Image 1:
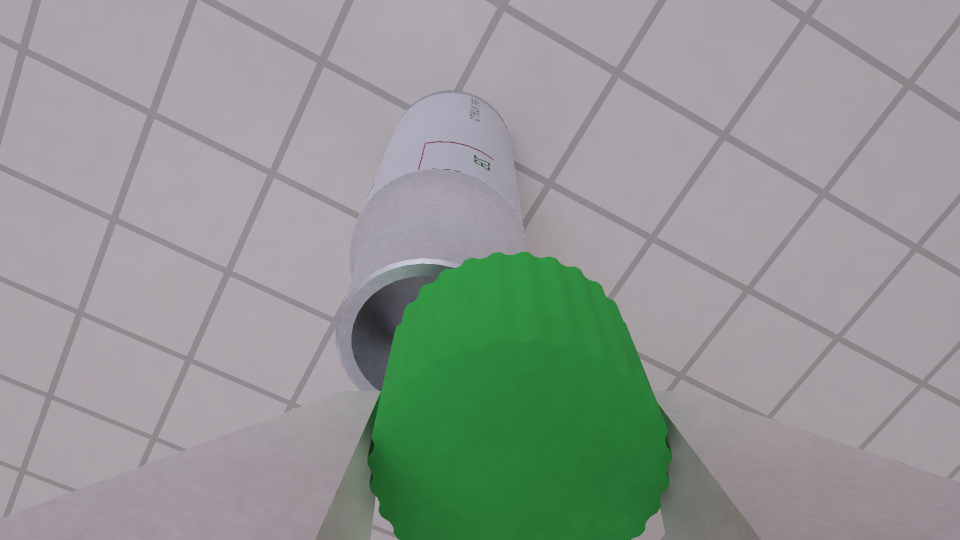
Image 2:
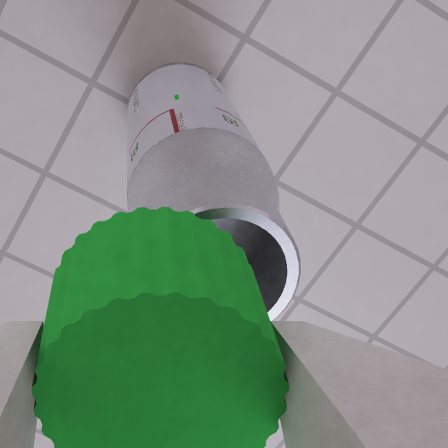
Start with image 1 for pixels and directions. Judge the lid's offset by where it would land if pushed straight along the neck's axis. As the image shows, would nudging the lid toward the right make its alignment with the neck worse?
Yes
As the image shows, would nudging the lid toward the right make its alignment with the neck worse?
Yes
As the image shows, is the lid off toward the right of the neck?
Yes
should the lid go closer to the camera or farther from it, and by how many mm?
farther from the camera, 0.9 mm
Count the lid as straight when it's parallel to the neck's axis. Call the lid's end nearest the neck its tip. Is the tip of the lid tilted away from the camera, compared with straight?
Yes
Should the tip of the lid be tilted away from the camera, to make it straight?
No
